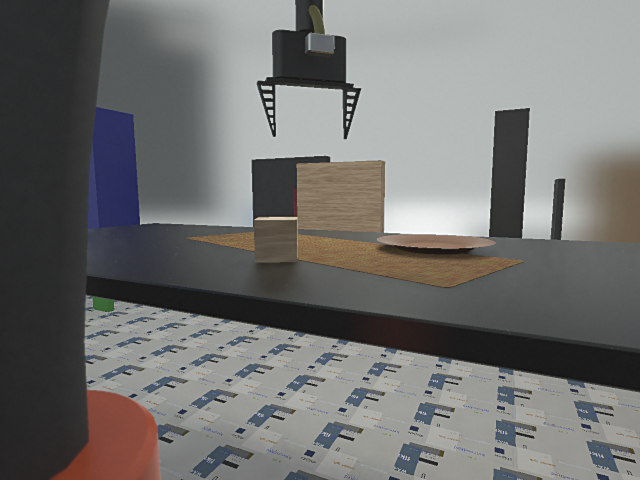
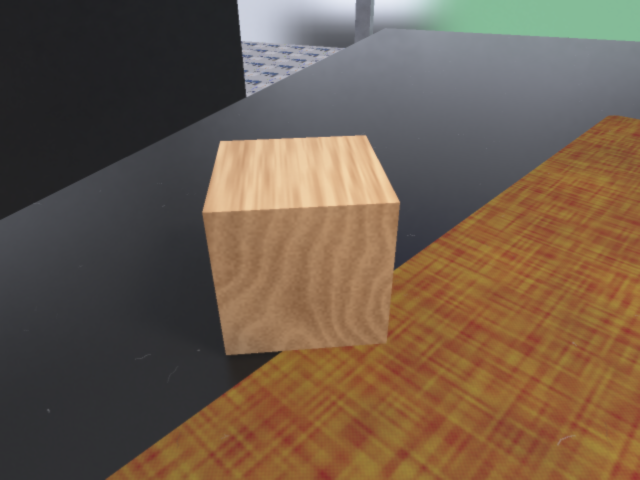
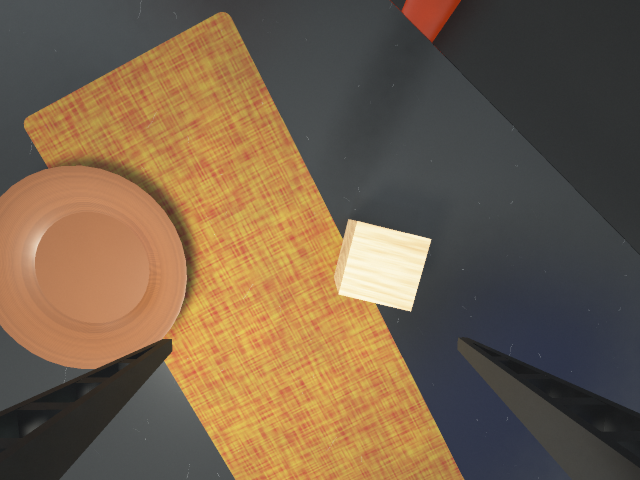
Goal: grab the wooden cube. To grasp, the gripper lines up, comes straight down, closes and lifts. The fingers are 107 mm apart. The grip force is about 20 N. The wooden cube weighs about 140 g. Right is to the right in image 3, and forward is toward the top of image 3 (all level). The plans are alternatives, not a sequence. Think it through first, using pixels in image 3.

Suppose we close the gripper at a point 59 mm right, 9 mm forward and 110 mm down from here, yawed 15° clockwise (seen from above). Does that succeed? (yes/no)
Open fingertips: [326, 246] and [459, 282]
Their height above the table: 71 mm
Way in: clear.
Between the pads: nothing. They close 10 mm short of it.
Answer: no

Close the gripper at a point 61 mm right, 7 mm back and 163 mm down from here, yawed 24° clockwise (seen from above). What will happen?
Open fingertips: [329, 249] and [430, 293]
Their height above the table: 18 mm
Way in: clear.
The fingers overlap it by 43 mm from their tips.
Width at the pads: 63 mm
Once gripped, the pads press on it about 10° from head-on.
Weight: about 140 g
Center of mass: [376, 260], 9 mm horizontally from the middle of where it's gripped
The pads can hold that.
Answer: It's held firmly, and lifts cleanly.

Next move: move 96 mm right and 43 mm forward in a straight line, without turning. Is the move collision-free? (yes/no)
Path of the gripper's tip: [316, 344] to [580, 229]
Height above the table: 181 mm to 181 mm
Nothing is in the way.
Answer: yes
